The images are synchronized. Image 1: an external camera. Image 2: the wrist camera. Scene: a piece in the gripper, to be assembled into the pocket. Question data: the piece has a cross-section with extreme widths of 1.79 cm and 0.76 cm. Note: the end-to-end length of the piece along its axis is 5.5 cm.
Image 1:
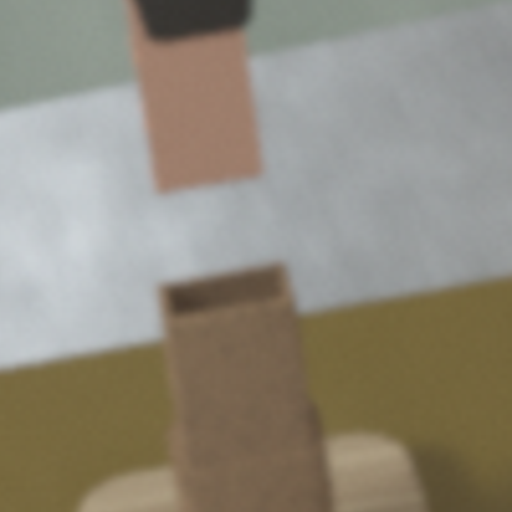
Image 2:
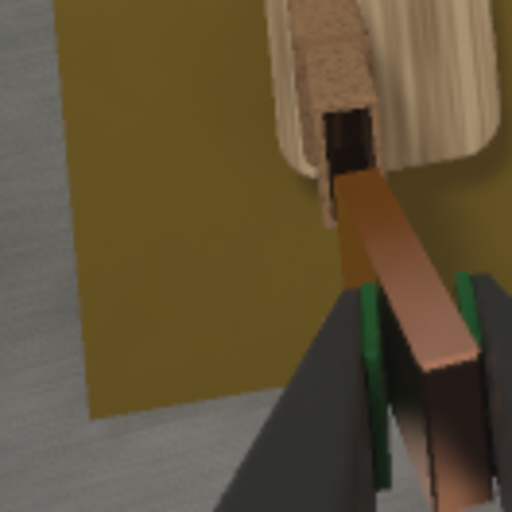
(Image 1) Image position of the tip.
(208, 176)

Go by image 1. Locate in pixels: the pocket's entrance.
(225, 291)

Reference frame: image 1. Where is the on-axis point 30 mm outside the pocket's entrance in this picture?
(204, 147)

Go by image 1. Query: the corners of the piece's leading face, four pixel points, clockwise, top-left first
(155, 176), (255, 158), (260, 176), (160, 194)

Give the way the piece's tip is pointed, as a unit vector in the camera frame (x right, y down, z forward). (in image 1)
[0.09, 0.87, 0.48]

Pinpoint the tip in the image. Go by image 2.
(360, 226)

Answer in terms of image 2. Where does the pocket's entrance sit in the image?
(351, 163)

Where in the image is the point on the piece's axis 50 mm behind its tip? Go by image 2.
(445, 408)

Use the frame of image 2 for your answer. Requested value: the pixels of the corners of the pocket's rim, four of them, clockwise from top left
(322, 113), (370, 106), (380, 213), (332, 220)

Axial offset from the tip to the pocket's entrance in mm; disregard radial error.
24.6 mm

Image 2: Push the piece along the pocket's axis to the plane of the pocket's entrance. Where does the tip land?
(347, 163)

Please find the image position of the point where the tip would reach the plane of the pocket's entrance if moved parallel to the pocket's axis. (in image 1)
(225, 294)

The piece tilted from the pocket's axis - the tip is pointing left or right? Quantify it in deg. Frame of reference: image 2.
Left, 6.4°
